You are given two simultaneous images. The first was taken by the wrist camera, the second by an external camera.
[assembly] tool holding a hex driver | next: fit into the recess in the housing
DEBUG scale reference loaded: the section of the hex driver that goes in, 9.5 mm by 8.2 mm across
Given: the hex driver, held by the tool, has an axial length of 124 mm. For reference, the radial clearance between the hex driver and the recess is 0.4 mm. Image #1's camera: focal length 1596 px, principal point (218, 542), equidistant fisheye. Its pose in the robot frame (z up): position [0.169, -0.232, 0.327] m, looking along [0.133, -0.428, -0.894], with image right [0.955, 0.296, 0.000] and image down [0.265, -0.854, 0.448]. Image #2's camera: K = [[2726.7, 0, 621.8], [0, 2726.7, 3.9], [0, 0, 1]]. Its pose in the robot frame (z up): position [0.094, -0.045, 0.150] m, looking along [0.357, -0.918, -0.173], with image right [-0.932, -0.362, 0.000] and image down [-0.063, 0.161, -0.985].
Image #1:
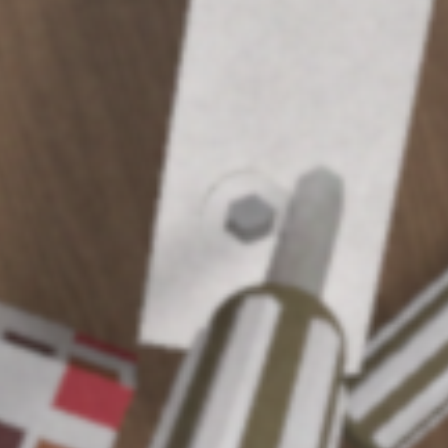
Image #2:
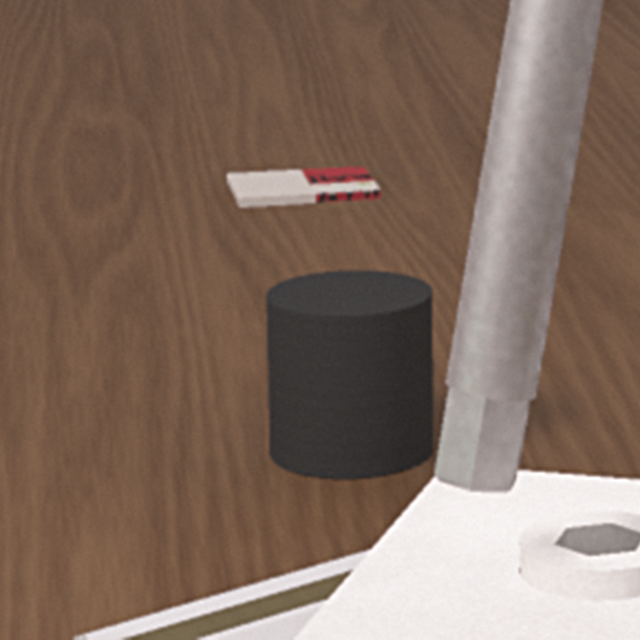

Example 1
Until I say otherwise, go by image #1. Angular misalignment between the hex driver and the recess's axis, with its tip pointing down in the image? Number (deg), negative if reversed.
-7
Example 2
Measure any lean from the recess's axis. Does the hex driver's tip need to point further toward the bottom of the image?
Yes
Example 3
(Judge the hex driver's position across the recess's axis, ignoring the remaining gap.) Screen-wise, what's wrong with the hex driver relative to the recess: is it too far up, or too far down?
It's too far up on the screen.
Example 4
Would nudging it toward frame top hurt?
Yes
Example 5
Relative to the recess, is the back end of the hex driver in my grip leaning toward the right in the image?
No
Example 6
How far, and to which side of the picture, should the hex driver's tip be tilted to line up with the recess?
9° to the left
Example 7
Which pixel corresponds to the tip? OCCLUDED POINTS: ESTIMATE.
(322, 188)
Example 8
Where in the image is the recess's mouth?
(250, 219)
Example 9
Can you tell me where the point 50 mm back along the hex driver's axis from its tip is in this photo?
(287, 306)
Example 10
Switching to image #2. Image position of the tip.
(474, 483)
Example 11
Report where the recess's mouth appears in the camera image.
(600, 539)
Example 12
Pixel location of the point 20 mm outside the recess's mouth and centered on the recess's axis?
(600, 359)
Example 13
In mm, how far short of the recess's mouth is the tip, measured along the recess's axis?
8.9 mm
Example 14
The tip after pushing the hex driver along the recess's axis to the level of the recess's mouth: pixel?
(475, 564)
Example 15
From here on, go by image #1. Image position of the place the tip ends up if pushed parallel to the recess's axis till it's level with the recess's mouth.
(319, 176)
